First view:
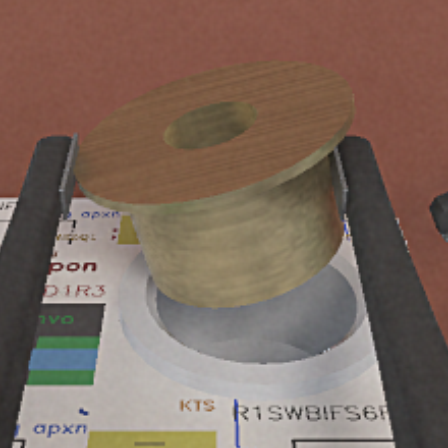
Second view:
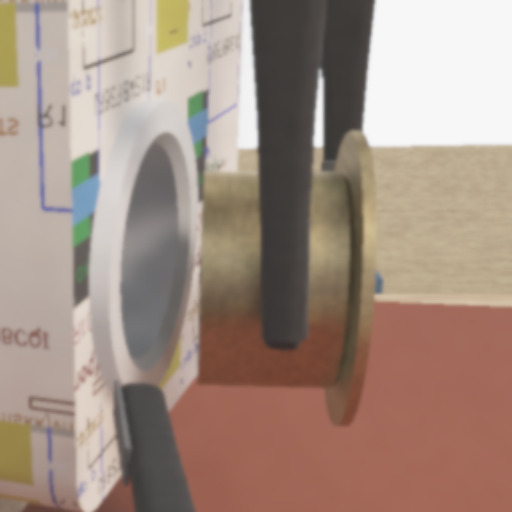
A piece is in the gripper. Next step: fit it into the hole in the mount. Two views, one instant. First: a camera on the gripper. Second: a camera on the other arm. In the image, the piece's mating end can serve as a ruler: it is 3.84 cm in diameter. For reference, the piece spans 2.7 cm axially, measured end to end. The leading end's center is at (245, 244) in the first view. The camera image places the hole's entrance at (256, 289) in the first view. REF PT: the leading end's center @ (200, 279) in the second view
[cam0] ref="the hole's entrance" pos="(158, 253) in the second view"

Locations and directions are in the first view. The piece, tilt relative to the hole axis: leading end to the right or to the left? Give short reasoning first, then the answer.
Leading end at (245, 244)
20 mm back along its center line: (219, 155)
If it were straight, that would be at (248, 152)
The difference has a component of 28.6 px to the left
At about 5.45 px/mm, that's 28.6 / 5.45 = 5.2 mm
Its rear end leans asin(5.2 / 20) = 15° that way, so its leading end points to the right
Answer: Right

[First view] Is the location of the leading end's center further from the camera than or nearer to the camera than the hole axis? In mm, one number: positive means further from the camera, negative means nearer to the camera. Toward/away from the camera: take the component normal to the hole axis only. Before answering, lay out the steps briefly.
The first view: leading end at (245, 244), hole at (256, 289)
The second view: leading end at (200, 279), hole at (158, 253)
Let g be the gap along the axis, d the offset away from the first view's camera, and s the offset to the right in the first view
s ≈ -2.3 mm
In the first view it looks 8.7 mm out along the axis: 0.81 g + 0.59 d = 8.7
In the second view it looks 4.1 mm across the axis (down is positive): 0.97 d + 0.23 s = 4.1
Solving: g = 7.3 mm, d = 4.8 mm
Answer: 4.8

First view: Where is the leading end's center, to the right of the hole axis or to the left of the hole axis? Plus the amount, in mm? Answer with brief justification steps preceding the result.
Leading end at (245, 244), hole at (256, 289)
Gap along the axis ≈ 7.4 mm
Pushed straight in, it lands at (245, 275)
Its miss has a component of 12.0 px to the left
Scale that way ≈ 5.14 px/mm
Offset = 12.0 / 5.14 = 2.3 mm
Answer: Left, 2.3 mm

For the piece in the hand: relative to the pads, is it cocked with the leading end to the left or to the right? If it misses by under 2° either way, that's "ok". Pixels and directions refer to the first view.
Right
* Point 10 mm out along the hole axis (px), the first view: (258, 246)
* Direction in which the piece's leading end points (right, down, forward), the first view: [0.26, 0.85, 0.45]
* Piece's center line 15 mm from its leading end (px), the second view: (284, 280)
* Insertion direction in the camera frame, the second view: [-0.91, -0.13, 0.39]
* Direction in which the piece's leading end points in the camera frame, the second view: [-0.99, -0.03, 0.15]
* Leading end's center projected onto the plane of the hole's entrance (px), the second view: (161, 276)

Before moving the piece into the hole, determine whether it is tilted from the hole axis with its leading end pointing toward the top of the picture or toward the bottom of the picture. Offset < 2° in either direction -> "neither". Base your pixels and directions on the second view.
Down

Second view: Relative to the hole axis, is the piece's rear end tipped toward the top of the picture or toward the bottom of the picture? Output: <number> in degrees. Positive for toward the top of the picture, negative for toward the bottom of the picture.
4
